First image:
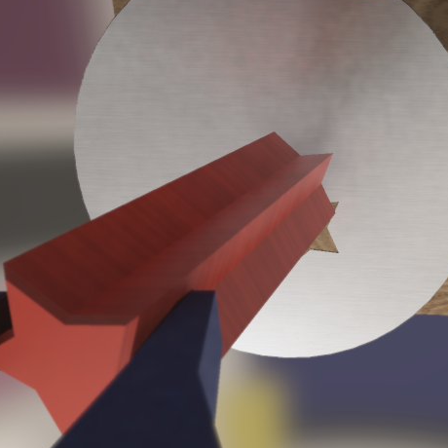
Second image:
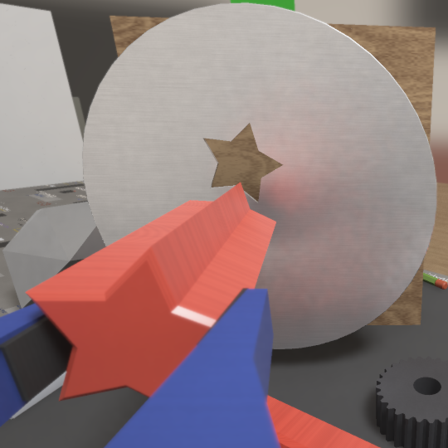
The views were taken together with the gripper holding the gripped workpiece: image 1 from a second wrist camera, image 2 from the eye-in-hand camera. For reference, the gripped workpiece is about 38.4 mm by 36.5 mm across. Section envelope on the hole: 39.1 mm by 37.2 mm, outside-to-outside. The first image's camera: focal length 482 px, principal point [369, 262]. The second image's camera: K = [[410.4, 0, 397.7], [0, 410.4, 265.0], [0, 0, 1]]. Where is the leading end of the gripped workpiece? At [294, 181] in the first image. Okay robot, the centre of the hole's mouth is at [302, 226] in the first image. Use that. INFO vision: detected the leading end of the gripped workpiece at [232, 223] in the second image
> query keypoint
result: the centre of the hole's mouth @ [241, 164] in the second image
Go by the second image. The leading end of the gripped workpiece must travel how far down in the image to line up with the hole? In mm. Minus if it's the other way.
-24.6
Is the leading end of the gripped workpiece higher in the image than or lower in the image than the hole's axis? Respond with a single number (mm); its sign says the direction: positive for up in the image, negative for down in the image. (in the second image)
-24.6
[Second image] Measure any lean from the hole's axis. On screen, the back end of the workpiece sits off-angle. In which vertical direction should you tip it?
Down
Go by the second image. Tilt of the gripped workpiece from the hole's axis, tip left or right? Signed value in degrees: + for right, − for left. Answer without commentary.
-9.5
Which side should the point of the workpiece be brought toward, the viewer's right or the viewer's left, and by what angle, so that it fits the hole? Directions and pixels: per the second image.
The viewer's right, 9.5°
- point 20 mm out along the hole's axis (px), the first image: [294, 241]
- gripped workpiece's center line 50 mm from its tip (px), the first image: [239, 226]
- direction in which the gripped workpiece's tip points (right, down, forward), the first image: [0.19, -0.42, 0.89]
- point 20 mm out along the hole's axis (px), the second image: [227, 170]
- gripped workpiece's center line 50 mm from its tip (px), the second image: [209, 251]
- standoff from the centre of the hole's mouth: 19.7 mm
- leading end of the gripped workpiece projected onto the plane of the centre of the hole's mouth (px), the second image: [244, 212]
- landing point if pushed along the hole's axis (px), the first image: [302, 171]
